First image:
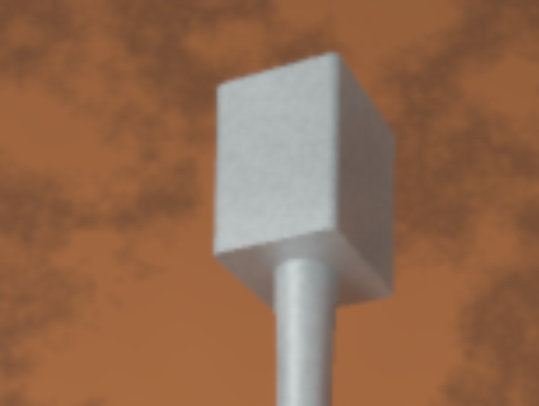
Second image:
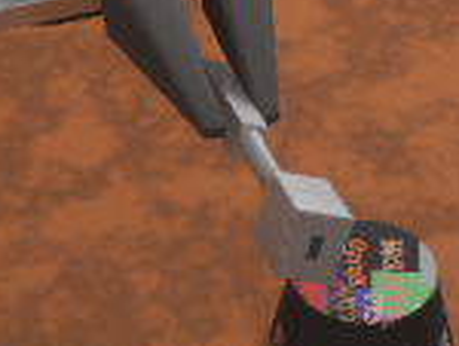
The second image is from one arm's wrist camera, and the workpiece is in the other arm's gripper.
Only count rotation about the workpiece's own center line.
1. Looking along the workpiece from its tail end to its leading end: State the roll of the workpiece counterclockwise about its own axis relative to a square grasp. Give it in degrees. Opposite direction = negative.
25.0

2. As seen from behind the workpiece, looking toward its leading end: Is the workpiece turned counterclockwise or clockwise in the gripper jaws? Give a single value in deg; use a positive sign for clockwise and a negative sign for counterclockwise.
-25.0

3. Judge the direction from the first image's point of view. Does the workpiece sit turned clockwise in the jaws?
No

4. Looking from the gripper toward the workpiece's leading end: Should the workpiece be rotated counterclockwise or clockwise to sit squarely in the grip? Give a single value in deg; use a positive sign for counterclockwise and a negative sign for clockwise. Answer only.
-25.0
